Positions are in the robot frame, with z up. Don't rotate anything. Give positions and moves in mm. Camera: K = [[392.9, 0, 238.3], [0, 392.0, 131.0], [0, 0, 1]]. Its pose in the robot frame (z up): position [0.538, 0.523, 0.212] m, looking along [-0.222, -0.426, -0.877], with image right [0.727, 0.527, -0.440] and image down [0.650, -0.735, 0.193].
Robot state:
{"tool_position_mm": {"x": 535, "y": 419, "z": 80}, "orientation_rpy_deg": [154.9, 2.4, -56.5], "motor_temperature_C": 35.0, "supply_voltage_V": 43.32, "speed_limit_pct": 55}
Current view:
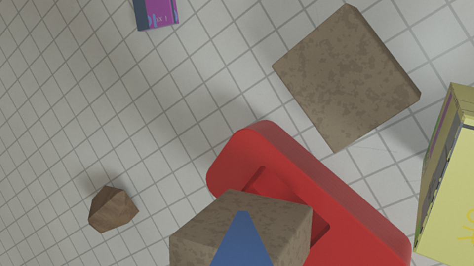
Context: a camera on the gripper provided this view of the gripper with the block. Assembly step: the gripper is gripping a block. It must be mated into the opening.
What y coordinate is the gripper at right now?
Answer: 419 mm
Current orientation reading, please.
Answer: [154.9, 2.4, -56.5]
